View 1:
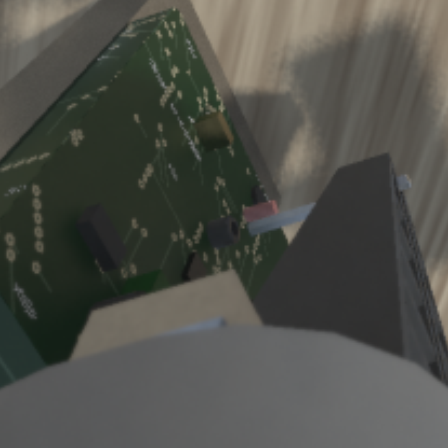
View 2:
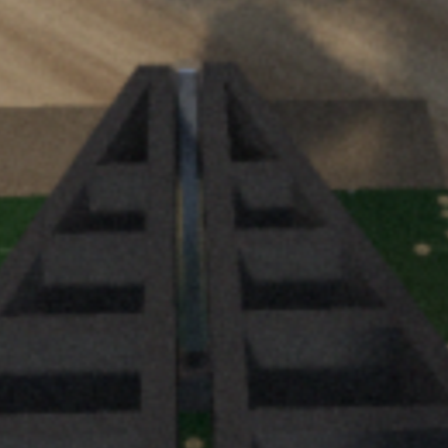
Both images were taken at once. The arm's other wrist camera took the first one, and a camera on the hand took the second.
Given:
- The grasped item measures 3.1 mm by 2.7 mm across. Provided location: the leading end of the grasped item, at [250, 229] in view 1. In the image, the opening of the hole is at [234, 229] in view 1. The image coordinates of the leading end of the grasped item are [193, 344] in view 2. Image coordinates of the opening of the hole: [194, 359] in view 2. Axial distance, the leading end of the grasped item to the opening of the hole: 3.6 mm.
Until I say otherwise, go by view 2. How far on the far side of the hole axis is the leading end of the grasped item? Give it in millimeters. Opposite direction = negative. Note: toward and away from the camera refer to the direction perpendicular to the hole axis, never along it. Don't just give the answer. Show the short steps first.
View 2: tip at [193, 344], hole at [194, 359]
View 1: tip at [250, 229], hole at [234, 229]
Let g be the gap along the axis, d the offset away from view 2's camera, and s the offset to the right in view 2
s ≈ 0.0 mm
In view 2 it looks 1.5 mm out along the axis: 0.76 g + 0.65 d = 1.5
In view 1 it looks 0.9 mm across the axis (down is positive): -0.5 d + 0.87 s = 0.9
Solving: g = 3.5 mm, d = -1.8 mm
Final answer: -1.8
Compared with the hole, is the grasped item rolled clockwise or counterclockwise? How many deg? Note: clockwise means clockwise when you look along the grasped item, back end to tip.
Can't tell exactly from this view: somewhere between 19° clockwise and 22° counterclockwise. A closer look or another angle would help.
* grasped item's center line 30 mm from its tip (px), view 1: [393, 185]
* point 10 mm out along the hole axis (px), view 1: [280, 215]
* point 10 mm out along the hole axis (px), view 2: [191, 283]
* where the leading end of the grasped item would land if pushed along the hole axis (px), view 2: [194, 371]
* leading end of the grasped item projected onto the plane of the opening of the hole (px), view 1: [233, 234]
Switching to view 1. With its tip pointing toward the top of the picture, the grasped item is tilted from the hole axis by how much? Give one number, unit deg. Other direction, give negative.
-1
